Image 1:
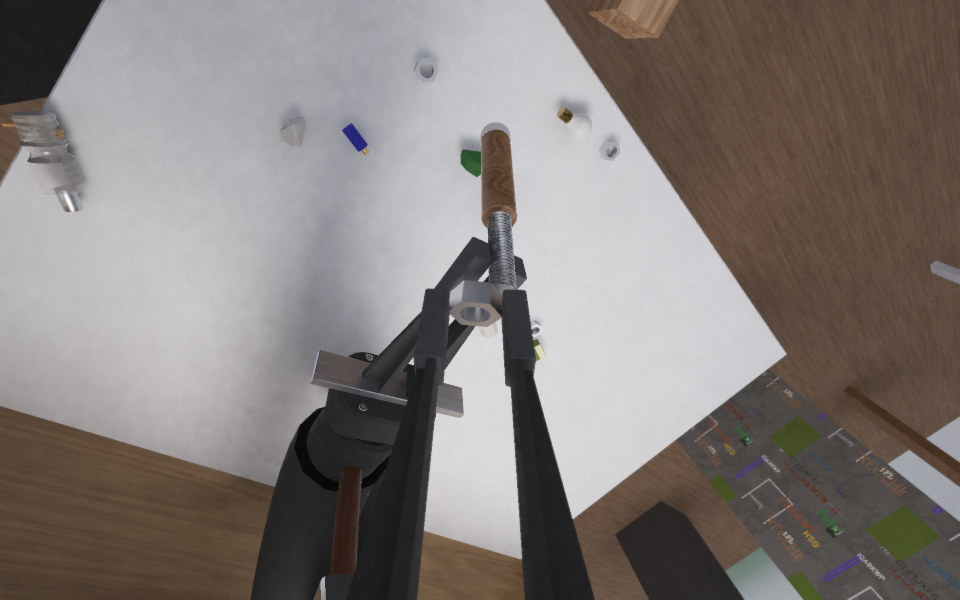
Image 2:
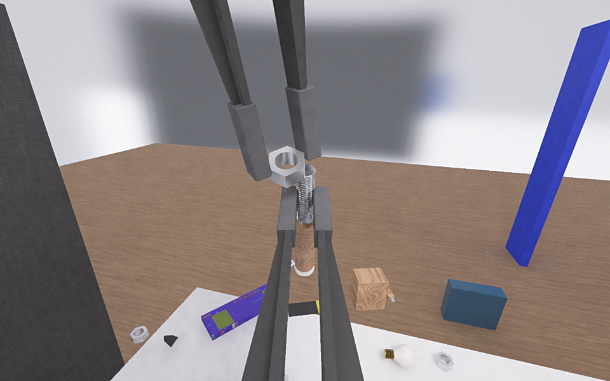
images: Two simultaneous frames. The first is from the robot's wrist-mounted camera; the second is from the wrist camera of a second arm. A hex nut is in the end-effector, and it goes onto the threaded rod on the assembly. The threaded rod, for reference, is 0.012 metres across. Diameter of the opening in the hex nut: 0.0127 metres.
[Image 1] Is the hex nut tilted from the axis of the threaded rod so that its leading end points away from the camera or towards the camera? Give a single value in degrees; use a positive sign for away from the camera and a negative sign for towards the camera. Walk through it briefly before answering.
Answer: If it were straight, the hex nut would be seen about 52° from end-on
It's seen about 58° from end-on
Its tail end leans 58 - 52 = 6° away from the camera, so its leading end points towards the camera
Answer: -6
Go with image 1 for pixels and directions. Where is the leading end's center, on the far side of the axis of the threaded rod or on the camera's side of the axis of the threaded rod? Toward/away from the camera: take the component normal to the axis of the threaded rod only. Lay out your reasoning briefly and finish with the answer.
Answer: Image 1: leading end at x=477, y=293, threaded rod at x=502, y=293
Image 2: leading end at x=287, y=172, threaded rod at x=305, y=169
Let g be the gap along the axis, d the offset away from image 1's camera, and s the offset to the right in image 1
s ≈ -10.8 mm
In image 1 it looks -0.4 mm out along the axis: 0.79 g + 0.61 d + 0.02 s = -0.4
In image 2 it looks -1.7 mm out along the axis: 0.74 g - 0.55 d + 0.38 s = -1.7
Solving: g = 1.5 mm, d = -2.3 mm
Answer: Camera's side
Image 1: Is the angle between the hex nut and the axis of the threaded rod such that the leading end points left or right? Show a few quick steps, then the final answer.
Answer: Leading end at x=477, y=293
10 mm back along its center line: x=475, y=314
If it were straight, that would be at x=477, y=313
The difference has a component of 2.3 px left
At about 2.48 px/mm, that's 2.3 / 2.48 = 0.9 mm
Its tail end leans asin(0.9 / 10) = 5° that way, so its leading end points right
Answer: Right
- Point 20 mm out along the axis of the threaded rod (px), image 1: x=504, y=333
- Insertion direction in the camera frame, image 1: [0.00, -0.80, 0.60]
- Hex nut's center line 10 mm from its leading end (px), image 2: x=286, y=160
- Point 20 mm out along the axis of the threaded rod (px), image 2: x=305, y=141
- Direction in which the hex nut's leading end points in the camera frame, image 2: [0.02, 0.59, 0.81]
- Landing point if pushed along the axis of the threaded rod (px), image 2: x=287, y=174
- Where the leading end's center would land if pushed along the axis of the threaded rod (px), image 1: x=477, y=290
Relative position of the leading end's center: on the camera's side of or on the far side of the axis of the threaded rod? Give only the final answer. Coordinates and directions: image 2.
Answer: Camera's side
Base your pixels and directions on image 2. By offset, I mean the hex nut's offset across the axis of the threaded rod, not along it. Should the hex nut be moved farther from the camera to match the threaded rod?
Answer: Yes
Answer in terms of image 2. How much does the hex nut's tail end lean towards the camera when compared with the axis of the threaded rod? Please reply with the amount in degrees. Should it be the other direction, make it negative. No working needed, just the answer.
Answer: +7
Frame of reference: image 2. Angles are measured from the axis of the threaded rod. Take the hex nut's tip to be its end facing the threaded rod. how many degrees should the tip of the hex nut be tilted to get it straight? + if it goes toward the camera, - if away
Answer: +7°
